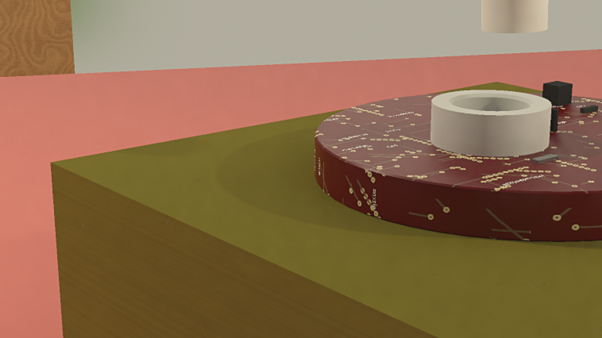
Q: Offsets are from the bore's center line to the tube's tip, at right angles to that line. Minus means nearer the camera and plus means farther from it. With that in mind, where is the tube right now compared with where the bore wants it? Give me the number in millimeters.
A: +17.5 mm

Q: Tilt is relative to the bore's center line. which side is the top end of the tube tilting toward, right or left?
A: left

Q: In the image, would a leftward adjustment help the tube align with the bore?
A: Yes
